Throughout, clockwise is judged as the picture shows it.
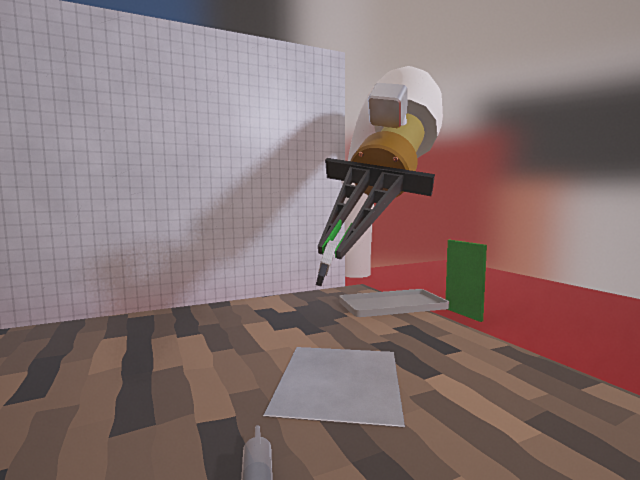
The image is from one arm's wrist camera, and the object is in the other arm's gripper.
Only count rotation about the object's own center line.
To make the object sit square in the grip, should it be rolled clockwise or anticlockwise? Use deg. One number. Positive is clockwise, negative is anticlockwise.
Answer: -14
